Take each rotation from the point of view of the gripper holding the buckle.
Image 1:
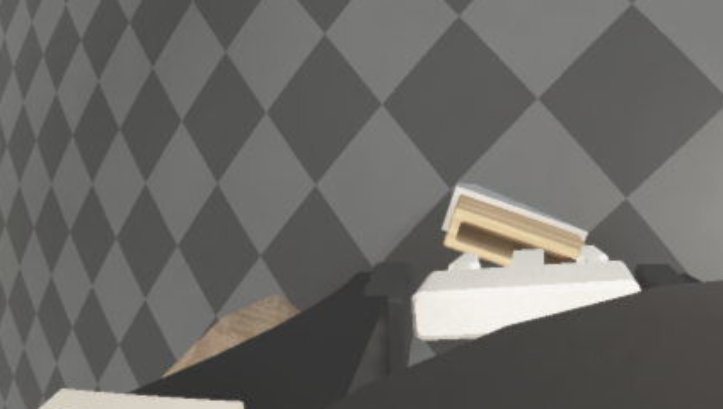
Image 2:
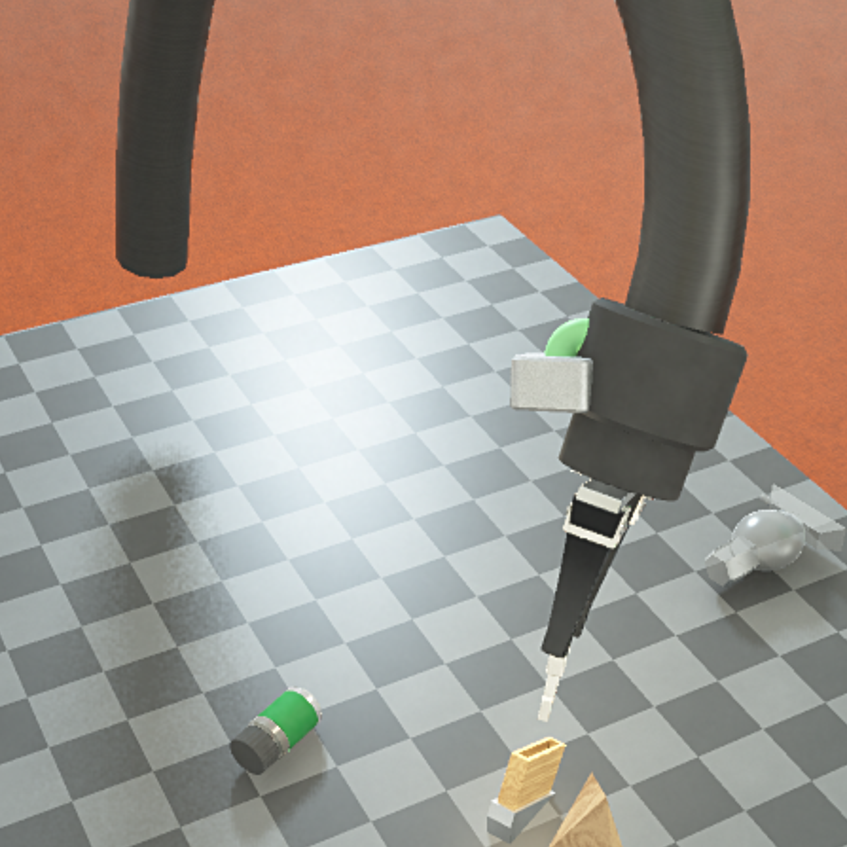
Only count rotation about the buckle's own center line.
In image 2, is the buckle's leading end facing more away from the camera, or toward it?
away

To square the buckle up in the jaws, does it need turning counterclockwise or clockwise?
clockwise
